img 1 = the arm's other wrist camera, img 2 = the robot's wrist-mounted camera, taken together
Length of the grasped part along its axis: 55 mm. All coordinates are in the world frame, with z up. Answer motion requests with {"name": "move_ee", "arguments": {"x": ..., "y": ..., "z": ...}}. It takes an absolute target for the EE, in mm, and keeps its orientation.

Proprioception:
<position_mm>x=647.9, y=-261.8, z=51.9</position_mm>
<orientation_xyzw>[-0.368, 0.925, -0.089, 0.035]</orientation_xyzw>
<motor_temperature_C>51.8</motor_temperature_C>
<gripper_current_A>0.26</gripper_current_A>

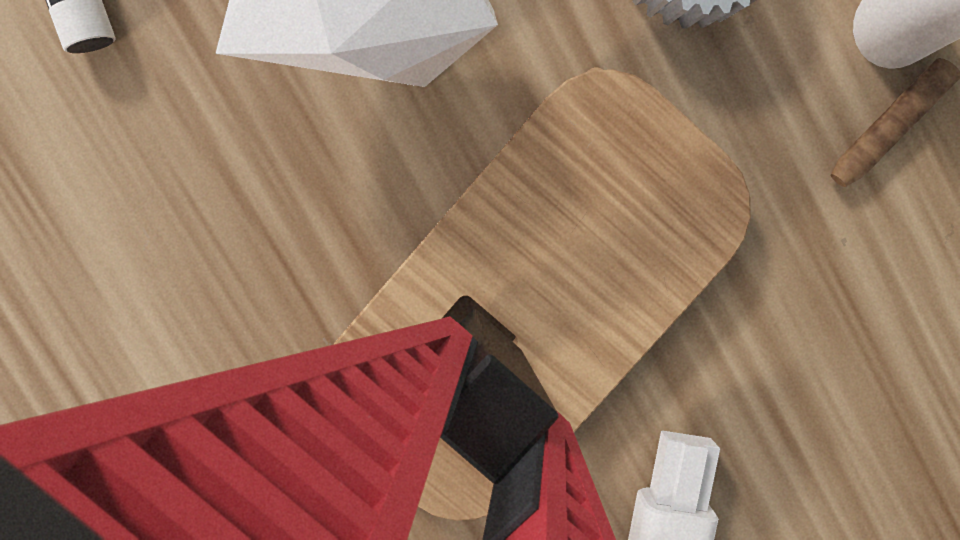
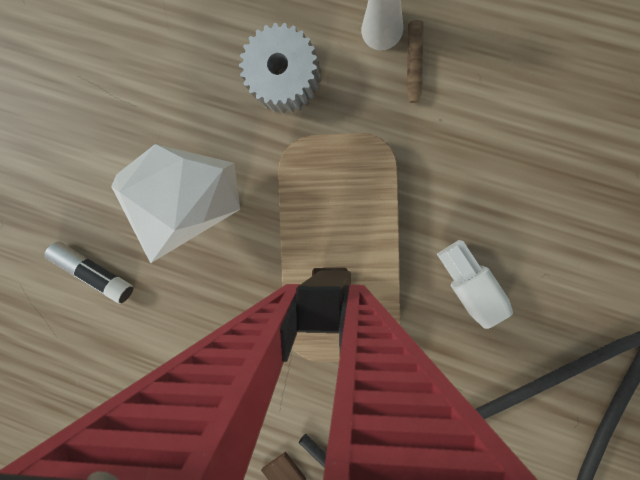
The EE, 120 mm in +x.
{"name": "move_ee", "arguments": {"x": 767.9, "y": -261.8, "z": 51.9}}
